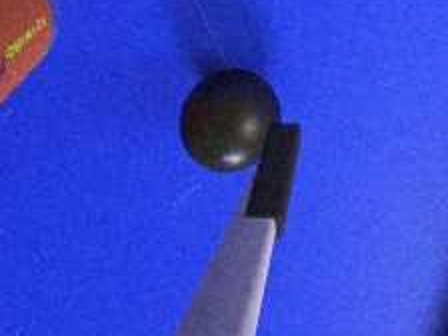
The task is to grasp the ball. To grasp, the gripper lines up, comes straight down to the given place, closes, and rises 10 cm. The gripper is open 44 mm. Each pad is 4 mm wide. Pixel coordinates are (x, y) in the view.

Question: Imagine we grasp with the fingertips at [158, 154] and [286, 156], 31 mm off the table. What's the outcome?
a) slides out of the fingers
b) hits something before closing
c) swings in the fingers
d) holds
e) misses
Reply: a
